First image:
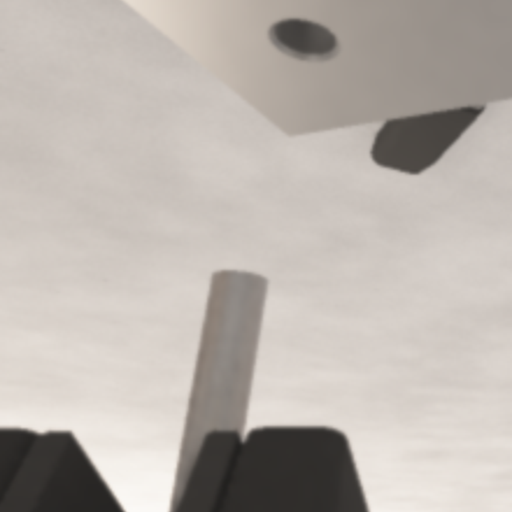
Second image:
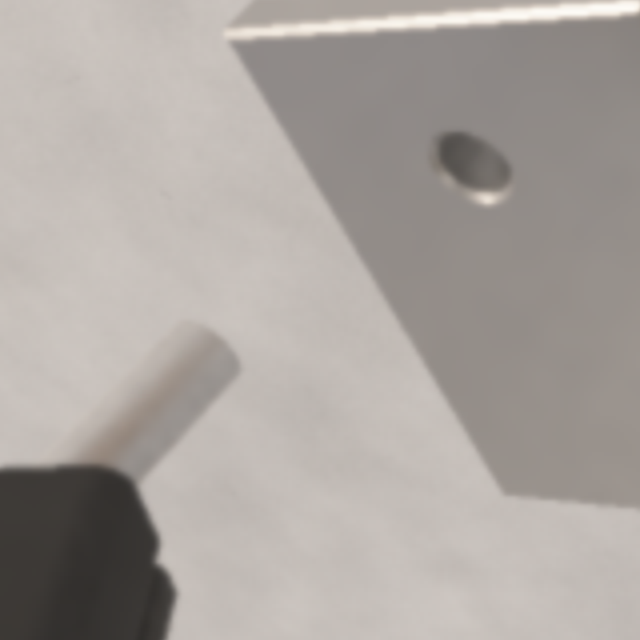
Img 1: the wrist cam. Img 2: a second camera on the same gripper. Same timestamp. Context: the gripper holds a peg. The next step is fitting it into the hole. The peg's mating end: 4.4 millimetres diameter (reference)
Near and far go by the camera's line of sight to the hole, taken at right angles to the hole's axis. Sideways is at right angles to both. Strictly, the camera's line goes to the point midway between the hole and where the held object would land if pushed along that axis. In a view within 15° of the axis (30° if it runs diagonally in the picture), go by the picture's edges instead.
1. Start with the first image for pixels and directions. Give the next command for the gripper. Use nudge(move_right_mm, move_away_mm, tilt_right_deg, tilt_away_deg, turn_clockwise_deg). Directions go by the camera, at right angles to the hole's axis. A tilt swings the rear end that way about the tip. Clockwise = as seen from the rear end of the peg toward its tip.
nudge(1.9, -5.8, 0, -6, 0)
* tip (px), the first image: (240, 277)
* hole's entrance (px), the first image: (305, 41)
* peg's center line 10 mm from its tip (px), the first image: (220, 396)
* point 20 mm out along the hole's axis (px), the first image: (272, 242)
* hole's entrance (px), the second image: (471, 167)
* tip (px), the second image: (206, 350)
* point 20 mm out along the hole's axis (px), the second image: (309, 402)
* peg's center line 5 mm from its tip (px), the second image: (143, 417)
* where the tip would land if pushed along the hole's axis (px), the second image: (395, 106)
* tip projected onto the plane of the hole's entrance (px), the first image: (277, 71)
